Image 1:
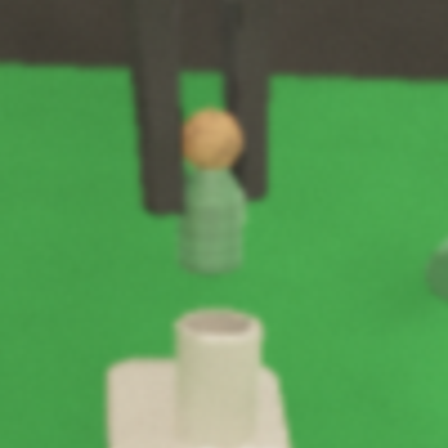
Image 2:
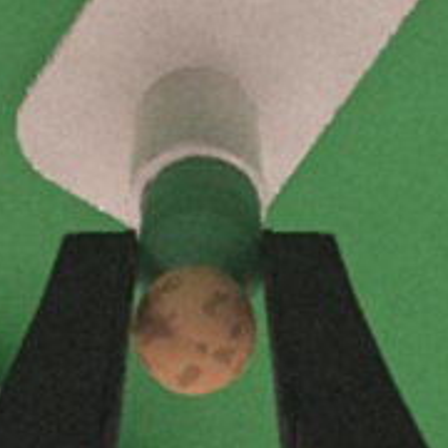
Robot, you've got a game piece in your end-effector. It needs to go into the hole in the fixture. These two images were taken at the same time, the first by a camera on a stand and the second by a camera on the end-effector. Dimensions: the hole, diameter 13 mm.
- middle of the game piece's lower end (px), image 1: [209, 264]
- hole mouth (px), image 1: [219, 324]
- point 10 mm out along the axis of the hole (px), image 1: [222, 274]
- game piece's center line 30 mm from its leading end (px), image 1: [210, 113]
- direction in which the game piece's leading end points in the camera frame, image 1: [-0.02, 0.93, 0.36]
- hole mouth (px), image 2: [196, 206]
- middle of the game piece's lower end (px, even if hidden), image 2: [202, 208]
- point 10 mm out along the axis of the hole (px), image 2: [196, 249]
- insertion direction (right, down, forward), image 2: [0.00, -0.30, 0.95]
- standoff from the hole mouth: 1.04 cm
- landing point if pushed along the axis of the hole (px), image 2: [201, 165]
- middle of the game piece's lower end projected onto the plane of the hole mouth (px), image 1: [206, 315]
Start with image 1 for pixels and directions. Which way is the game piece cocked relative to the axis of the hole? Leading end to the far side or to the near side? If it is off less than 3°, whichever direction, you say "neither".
neither
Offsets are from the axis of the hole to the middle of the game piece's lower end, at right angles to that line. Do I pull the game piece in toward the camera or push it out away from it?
Pull it in toward the camera, 4.5 mm.
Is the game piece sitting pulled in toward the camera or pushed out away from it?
Pushed out away from the camera, 4.5 mm.
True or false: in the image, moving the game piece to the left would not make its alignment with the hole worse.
False
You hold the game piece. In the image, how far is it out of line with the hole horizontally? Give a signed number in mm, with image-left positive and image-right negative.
+2.6 mm
